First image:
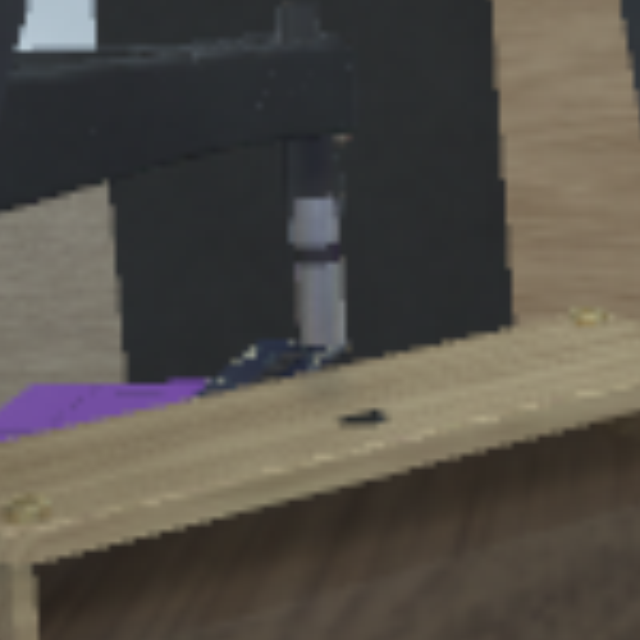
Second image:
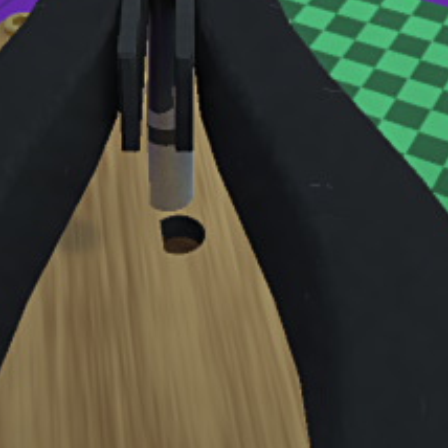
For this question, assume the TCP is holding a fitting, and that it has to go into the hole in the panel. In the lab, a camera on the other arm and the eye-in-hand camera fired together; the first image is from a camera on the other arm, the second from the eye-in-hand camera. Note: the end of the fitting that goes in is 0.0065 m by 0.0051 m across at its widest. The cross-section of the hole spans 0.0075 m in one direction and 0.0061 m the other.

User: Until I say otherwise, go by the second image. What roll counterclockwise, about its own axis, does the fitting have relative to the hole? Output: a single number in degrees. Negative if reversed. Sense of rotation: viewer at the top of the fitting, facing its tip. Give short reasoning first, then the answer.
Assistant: Across its tip, its midline runs from (150, 192) to (187, 198)
Matched to the hole, that would run from (149, 197) to (187, 193)
So it's rolled about 21° clockwise
Final answer: -21
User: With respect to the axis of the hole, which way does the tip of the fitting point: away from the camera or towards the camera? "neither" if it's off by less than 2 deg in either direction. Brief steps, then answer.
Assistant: If it were straight, the fitting would be seen about 46° from end-on
It's seen about 46° from end-on
Its top leans 46 - 46 = 0°
Final answer: neither
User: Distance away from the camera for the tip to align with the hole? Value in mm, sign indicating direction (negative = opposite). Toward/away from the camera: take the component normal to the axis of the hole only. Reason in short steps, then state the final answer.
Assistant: The second image: tip at (168, 195), hole at (178, 234)
The first image: tip at (323, 340), hole at (362, 418)
Let g be the gap along the axis, d the offset away from the second image's camera, and s the offset to the right in the second image
s ≈ -1.3 mm
In the second image it looks 5.1 mm out along the axis: 0.7 g + 0.71 d = 5.1
In the first image it looks -4.5 mm across the axis (right is positive): 0.93 d + 0.36 s = -4.5
Solving: g = 11.7 mm, d = -4.3 mm
Final answer: 4.3
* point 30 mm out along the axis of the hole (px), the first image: (345, 209)
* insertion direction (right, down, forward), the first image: [0.07, 0.99, 0.08]
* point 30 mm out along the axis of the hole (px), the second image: (175, 65)
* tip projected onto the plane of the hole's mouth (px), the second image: (170, 257)
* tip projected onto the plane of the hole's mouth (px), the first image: (330, 421)
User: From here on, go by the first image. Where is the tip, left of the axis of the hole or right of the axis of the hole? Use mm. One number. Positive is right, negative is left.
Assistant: -4.5
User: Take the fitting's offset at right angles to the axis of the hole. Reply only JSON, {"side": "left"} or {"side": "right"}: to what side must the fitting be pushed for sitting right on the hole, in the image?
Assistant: {"side": "right"}
